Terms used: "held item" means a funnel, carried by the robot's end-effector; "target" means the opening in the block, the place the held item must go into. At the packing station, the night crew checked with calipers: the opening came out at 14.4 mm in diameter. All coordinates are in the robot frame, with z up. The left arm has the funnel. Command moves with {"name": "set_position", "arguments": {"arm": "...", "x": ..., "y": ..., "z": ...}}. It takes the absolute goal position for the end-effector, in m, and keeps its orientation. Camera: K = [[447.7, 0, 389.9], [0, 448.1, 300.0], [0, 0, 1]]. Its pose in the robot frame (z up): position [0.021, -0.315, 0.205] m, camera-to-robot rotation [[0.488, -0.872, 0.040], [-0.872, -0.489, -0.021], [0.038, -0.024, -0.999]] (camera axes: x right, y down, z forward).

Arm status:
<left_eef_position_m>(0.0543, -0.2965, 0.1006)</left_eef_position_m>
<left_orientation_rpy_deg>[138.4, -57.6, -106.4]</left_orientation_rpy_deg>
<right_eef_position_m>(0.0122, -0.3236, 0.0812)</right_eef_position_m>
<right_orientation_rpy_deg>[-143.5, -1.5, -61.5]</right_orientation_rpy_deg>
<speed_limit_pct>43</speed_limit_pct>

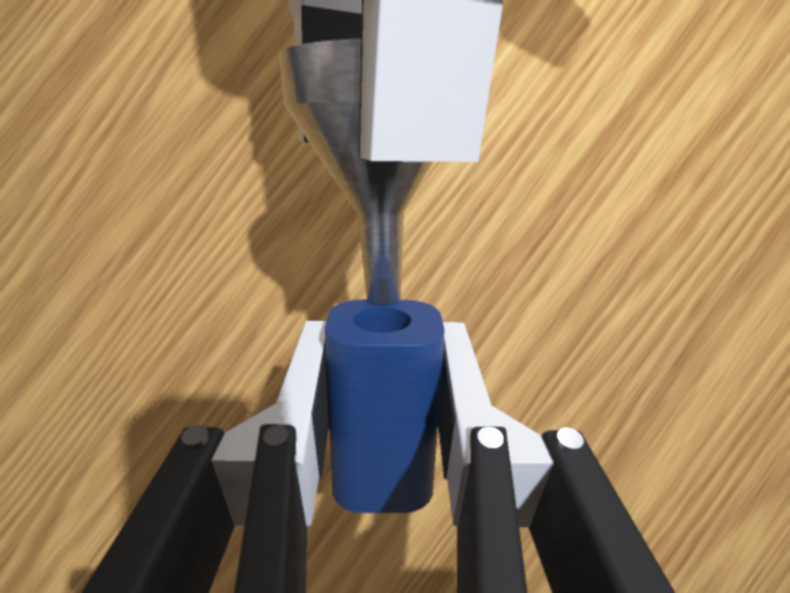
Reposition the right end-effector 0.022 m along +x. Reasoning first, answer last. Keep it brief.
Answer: Now at (0.0122, -0.3236, 0.0812)
Move by (0.0220, 0.0000, 0.0000)
x: 0.0122 + 0.0220 = 0.0342
y: -0.3236 + 0.0000 = -0.3236
z: 0.0812 + 0.0000 = 0.0812
So: {"name": "set_position", "arguments": {"arm": "right", "x": 0.0342, "y": -0.3236, "z": 0.0812}}

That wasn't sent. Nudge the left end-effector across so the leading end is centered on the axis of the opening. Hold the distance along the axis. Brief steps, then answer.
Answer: Now at (0.0543, -0.2965, 0.1006)
Move by (-0.0044, -0.0018, 0.0104)
x: 0.0543 - 0.0044 = 0.0499
y: -0.2965 - 0.0018 = -0.2983
z: 0.1006 + 0.0104 = 0.1110
So: {"name": "set_position", "arguments": {"arm": "left", "x": 0.0499, "y": -0.2983, "z": 0.1110}}

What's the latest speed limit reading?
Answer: 43%
